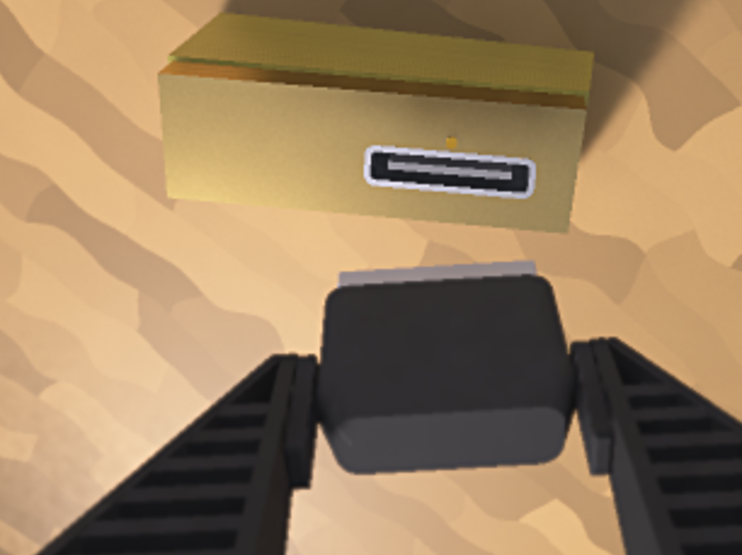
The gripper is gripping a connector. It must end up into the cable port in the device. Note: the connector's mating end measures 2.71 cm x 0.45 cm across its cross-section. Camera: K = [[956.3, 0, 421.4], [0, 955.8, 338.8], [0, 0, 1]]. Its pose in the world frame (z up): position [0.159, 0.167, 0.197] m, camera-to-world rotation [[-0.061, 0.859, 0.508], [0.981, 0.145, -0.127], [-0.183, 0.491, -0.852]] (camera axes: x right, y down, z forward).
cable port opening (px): (449, 172)
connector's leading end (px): (436, 278)
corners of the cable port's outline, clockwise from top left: (370, 150), (530, 165), (527, 193), (369, 179)
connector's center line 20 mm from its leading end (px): (444, 369)
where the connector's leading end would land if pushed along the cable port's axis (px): (453, 175)
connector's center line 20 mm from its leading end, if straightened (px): (425, 352)

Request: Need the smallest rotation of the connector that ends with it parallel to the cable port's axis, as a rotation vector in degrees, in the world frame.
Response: [7, -6, 1]

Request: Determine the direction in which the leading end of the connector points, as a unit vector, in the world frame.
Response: [-0.11, -0.22, -0.97]

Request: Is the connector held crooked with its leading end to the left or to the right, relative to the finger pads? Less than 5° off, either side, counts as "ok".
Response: ok

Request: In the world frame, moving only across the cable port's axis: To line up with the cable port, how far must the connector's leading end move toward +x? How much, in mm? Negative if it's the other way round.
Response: -1

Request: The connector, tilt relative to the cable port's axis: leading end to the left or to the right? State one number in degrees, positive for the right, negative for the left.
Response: -7

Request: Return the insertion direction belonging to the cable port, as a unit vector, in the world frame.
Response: [0.00, -0.10, -1.00]

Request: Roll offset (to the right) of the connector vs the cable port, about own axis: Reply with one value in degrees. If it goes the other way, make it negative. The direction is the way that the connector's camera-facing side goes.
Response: -6

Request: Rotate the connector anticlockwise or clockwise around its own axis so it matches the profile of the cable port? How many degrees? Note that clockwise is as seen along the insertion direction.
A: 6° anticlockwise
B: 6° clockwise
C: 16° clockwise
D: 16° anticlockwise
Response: B

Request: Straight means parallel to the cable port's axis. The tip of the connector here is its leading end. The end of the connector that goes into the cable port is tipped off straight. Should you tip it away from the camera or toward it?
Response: away

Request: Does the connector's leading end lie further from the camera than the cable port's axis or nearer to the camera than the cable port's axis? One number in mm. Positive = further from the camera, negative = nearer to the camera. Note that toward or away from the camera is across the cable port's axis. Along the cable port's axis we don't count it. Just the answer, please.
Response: 1
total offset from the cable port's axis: 1 mm
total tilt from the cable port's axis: 10°
